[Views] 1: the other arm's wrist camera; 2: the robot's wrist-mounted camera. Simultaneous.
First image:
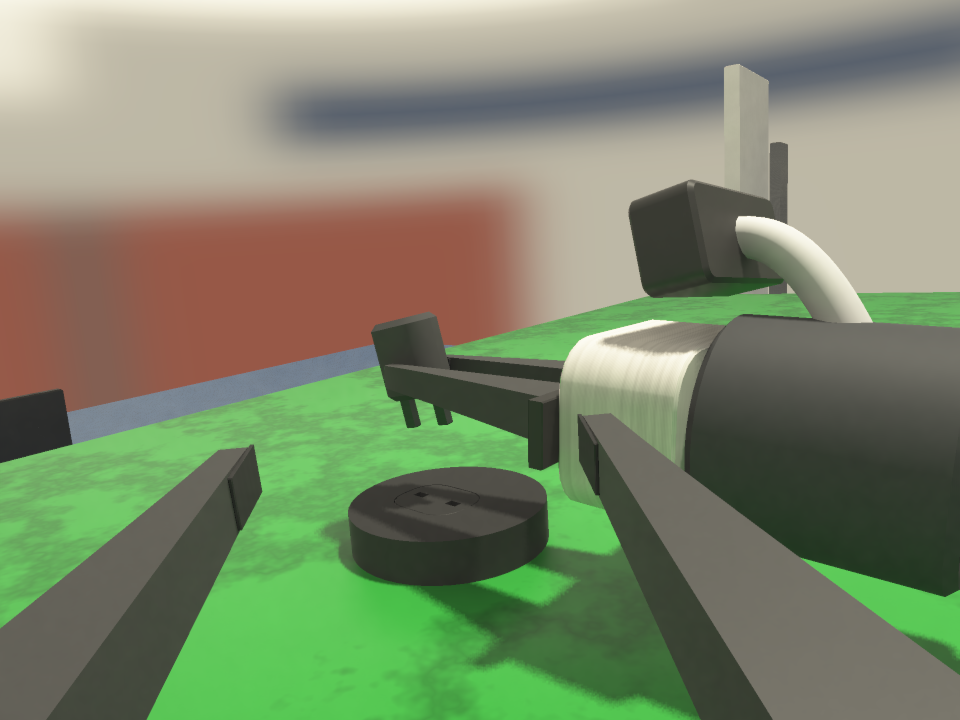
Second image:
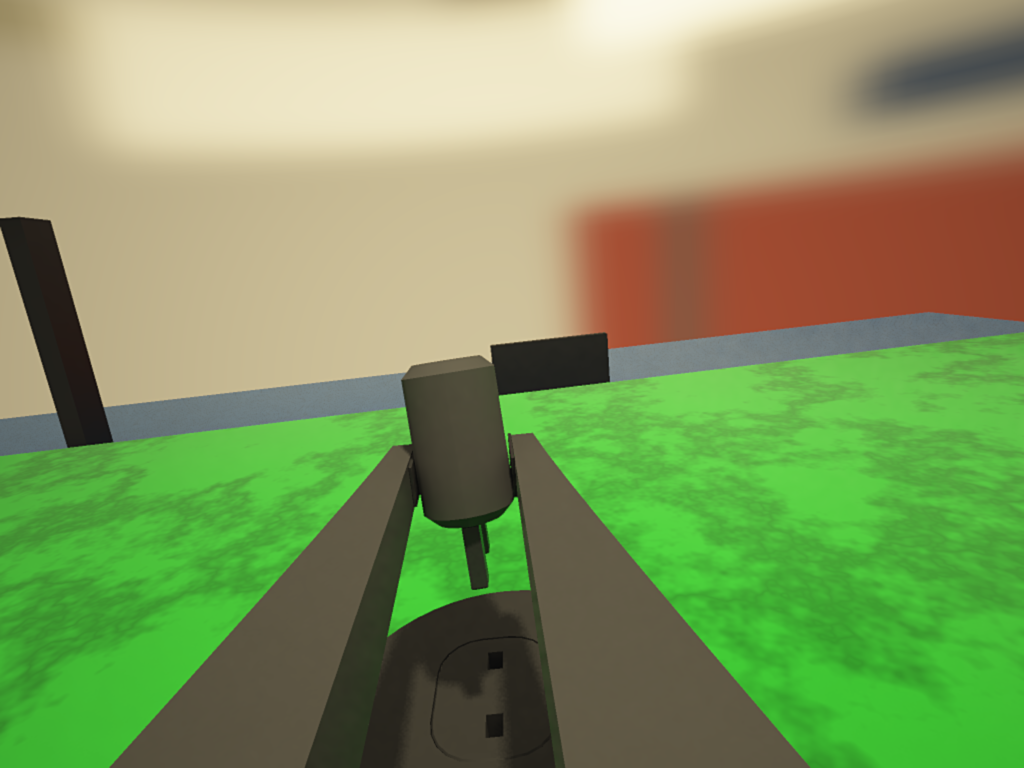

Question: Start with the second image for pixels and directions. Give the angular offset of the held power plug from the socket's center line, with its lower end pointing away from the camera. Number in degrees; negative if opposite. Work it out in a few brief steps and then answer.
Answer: If it were straight, the held power plug would be seen about 58° from end-on
It's seen about 69° from end-on
Its rear end leans 69 - 58 = 11° further from the camera, so its lower end points nearer to the camera
So: -11
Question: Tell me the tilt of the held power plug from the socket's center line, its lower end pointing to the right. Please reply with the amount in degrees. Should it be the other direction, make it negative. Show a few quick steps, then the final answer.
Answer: Lower end at (481, 566)
50 mm back along its center line: (450, 373)
If it were straight, that would be at (458, 376)
The difference has a component of 8.3 px to the left
At about 4.15 px/mm, that's 8.3 / 4.15 = 2.0 mm
Its rear end leans asin(2.0 / 50) = 2° that way, so its lower end points to the right
So: 2
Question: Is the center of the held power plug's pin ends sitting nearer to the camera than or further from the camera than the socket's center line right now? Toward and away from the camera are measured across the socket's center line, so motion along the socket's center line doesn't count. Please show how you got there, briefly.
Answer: The second image: lower end at (481, 566), socket at (495, 690)
The first image: lower end at (429, 425), socket at (436, 499)
Let g be the gap along the axis, d the offset away from the second image's camera, and s the offset to the right in the second image
s ≈ 0.5 mm
In the second image it looks 27.7 mm out along the axis: 0.73 g + 0.68 d = 27.7
In the first image it looks -0.5 mm across the axis (right is positive): -0.75 d + 0.66 s = -0.5
Solving: g = 36.9 mm, d = 1.1 mm
So: further
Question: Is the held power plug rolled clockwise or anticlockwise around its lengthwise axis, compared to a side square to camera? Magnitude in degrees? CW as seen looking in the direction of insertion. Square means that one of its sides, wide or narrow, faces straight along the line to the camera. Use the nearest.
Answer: clockwise, 5°
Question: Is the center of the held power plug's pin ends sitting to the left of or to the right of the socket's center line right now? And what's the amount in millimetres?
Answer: right, 0.5 mm
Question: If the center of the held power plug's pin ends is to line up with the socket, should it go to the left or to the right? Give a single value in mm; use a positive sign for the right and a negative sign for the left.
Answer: -0.5
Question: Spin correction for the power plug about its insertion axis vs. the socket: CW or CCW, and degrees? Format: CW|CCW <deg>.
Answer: CW 2
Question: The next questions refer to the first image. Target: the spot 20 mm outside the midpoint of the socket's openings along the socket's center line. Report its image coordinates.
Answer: (433, 459)
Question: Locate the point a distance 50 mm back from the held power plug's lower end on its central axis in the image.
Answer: (403, 324)
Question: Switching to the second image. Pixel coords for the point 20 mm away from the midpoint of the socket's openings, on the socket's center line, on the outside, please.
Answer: (487, 626)
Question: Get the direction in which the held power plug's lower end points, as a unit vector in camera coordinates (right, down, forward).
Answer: [0.16, 0.99, 0.05]
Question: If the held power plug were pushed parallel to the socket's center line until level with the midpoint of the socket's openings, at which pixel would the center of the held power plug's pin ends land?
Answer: (496, 686)
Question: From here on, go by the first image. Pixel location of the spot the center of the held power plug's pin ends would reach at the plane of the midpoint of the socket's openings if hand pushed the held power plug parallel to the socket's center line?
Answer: (435, 498)
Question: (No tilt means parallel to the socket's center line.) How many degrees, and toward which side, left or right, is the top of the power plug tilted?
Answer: 10 degrees, left
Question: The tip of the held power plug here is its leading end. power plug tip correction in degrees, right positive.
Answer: -10
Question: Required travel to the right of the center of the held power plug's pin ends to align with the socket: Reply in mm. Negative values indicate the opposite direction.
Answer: 0.5
